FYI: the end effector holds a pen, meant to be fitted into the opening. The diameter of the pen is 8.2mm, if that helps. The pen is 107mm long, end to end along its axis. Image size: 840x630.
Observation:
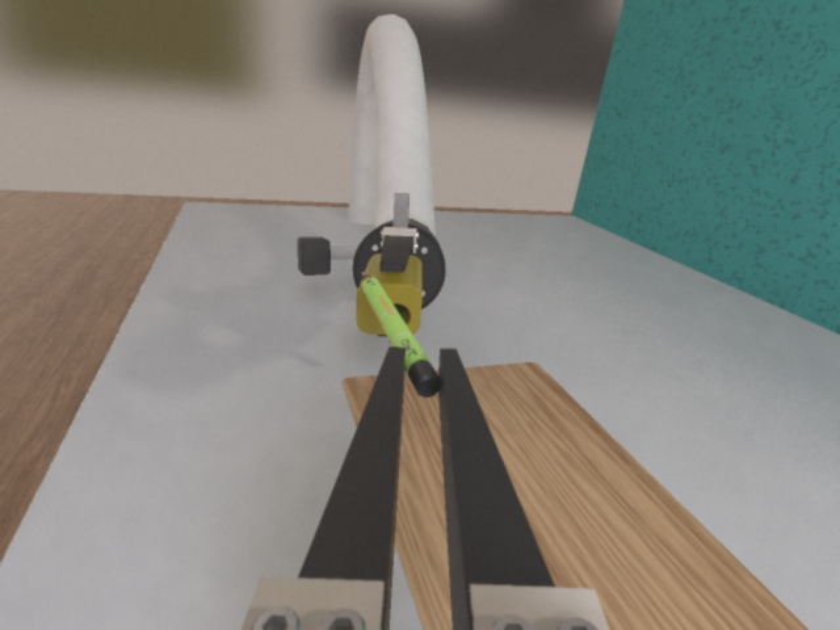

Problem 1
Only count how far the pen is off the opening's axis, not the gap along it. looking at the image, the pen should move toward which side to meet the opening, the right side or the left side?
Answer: the right side
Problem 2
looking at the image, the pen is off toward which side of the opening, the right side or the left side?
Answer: the left side
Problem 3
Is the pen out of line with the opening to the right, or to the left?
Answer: left
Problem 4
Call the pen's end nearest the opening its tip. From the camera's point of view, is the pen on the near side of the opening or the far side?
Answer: The near side.
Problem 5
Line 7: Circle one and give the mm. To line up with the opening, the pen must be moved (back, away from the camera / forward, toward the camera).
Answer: Back, away from the camera, 25.0 mm
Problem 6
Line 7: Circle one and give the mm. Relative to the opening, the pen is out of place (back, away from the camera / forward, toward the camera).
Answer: Forward, toward the camera, 25.0 mm
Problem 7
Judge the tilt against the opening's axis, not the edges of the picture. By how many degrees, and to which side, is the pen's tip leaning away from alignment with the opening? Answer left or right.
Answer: 17 degrees, left
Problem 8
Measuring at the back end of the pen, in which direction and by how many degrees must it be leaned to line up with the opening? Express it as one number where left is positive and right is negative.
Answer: +17°
